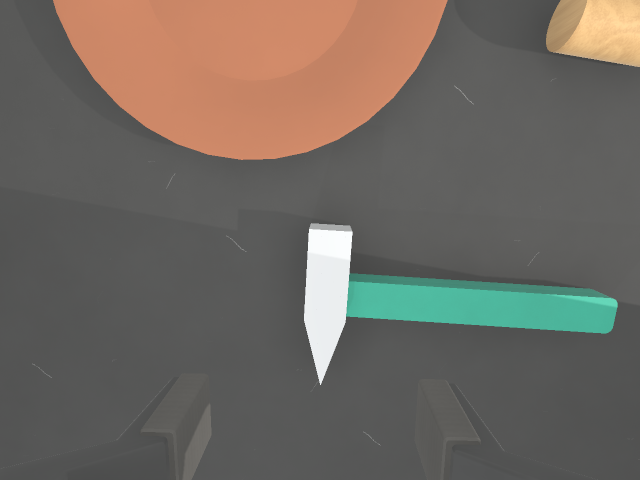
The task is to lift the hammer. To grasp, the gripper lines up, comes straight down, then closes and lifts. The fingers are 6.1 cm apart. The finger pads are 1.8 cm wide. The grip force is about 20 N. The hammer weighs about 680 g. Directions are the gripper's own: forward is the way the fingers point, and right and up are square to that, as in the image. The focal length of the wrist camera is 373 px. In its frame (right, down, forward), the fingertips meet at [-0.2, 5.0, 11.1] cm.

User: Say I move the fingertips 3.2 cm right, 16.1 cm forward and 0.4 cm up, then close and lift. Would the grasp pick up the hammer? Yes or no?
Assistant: No

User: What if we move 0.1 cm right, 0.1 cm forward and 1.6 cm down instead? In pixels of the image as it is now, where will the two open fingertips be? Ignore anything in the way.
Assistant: [217, 451] and [416, 457]

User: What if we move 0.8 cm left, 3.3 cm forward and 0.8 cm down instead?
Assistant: [218, 371] and [374, 375]

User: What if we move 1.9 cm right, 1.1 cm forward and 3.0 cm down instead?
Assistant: [278, 467] and [459, 472]

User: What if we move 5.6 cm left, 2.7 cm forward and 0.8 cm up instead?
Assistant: [82, 337] and [247, 340]

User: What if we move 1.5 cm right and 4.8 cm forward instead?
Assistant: [280, 336] and [424, 339]

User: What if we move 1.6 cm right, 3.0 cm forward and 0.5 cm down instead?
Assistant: [278, 369] and [440, 373]

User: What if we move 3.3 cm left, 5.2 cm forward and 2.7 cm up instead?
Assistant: [169, 269] and [312, 272]
